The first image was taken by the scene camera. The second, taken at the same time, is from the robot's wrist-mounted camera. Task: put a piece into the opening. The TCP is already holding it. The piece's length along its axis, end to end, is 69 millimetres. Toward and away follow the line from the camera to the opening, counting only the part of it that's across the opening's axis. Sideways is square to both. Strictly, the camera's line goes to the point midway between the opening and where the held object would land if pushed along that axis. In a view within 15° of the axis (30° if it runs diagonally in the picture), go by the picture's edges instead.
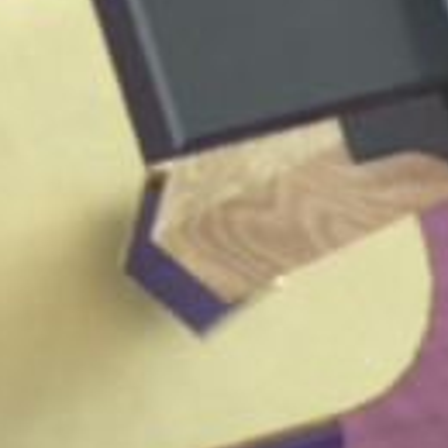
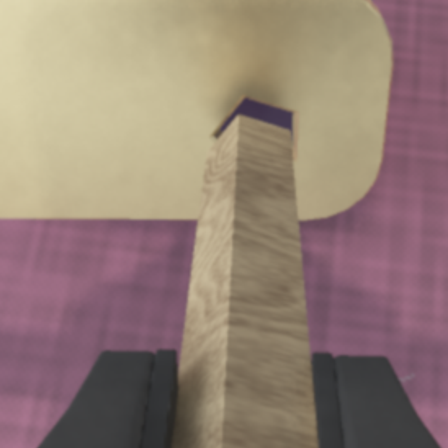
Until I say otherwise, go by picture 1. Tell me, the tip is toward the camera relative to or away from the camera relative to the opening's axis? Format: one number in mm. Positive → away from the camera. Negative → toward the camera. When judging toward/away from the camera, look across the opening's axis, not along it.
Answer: -0.8
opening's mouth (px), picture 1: [200, 248]
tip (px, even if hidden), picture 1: [221, 220]
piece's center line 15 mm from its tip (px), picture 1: [300, 180]
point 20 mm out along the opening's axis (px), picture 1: [307, 195]
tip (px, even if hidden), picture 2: [252, 151]
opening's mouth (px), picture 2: [258, 137]
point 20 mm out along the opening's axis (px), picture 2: [259, 204]
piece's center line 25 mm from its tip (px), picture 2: [251, 248]
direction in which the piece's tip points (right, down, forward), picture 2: [0.01, -0.48, 0.88]
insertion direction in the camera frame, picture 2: [0.00, -0.48, 0.88]
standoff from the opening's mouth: 6.8 mm
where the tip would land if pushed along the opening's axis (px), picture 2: [252, 131]
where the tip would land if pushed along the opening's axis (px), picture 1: [186, 238]
